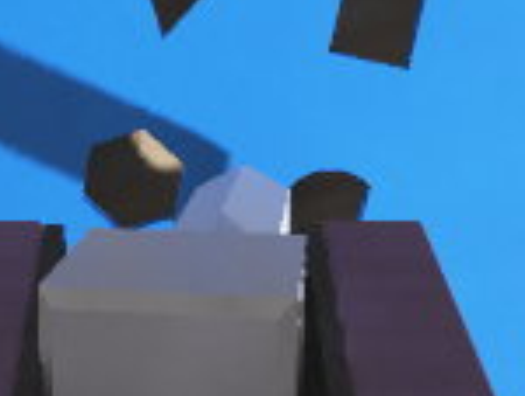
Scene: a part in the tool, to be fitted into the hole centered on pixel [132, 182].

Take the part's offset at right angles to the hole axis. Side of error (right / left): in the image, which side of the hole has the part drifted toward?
Right

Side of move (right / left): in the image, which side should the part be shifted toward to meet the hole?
Left

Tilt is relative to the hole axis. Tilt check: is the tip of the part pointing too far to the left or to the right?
right

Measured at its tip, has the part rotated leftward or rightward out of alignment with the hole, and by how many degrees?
Rightward, 7°

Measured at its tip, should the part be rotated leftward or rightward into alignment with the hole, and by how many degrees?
Leftward, 7°

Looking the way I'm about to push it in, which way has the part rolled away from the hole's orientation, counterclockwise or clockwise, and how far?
Counterclockwise, 12°.

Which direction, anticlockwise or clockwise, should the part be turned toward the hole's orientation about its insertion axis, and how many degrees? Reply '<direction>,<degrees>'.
clockwise,12

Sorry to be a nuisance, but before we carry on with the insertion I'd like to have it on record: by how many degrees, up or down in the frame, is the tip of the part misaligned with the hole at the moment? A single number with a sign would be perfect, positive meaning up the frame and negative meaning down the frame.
-2°

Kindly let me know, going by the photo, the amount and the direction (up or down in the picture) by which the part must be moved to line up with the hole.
Up, 2.3 mm
